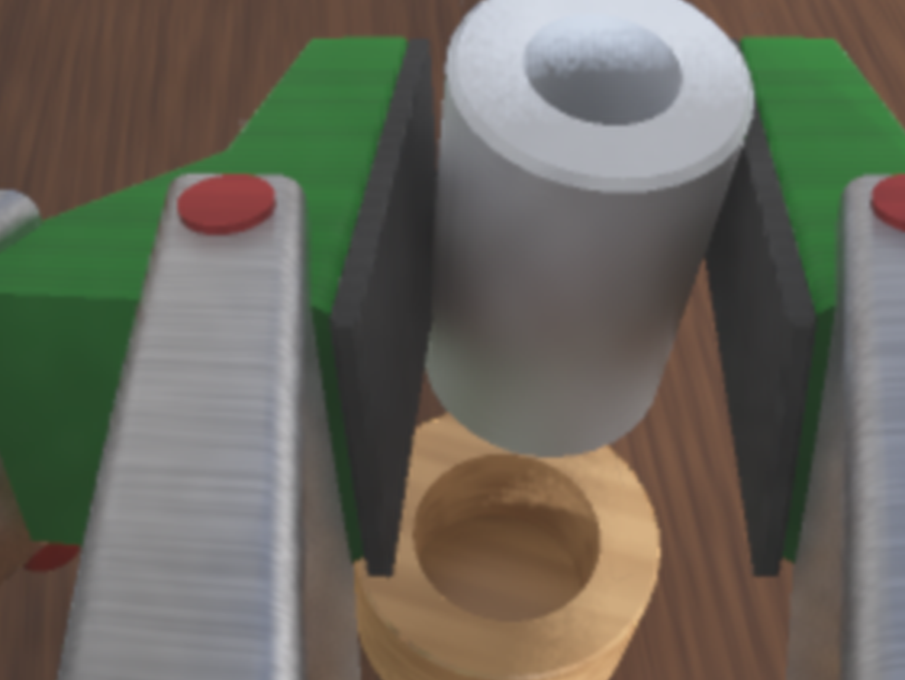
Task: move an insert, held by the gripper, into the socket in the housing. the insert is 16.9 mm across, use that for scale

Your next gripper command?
It's lined up and straight, so push it straight in.
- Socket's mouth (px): [507, 535]
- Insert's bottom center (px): [543, 353]
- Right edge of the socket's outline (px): [600, 553]
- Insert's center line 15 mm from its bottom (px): [571, 219]
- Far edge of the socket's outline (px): [523, 456]
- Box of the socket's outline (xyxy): [413, 454, 600, 621]
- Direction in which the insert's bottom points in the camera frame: [-0.13, 0.70, 0.71]
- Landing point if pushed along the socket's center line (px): [505, 535]
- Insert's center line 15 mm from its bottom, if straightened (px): [571, 217]
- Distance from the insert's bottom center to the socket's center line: 0.1 mm
